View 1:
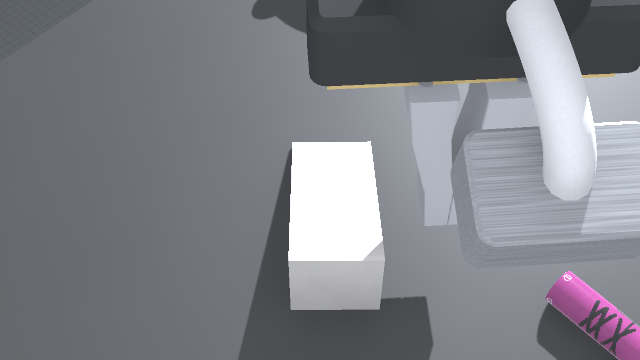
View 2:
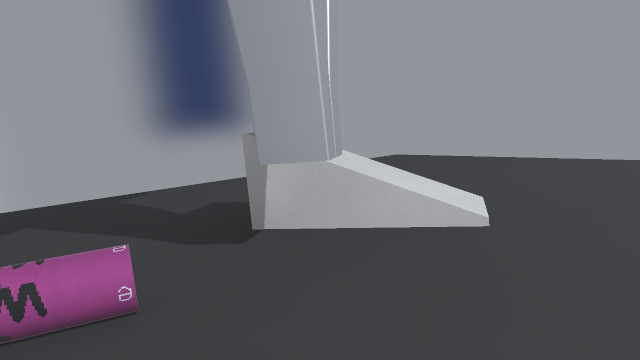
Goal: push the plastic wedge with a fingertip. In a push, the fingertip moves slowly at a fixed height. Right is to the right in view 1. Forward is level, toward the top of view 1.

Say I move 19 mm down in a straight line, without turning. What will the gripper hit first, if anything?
Nothing
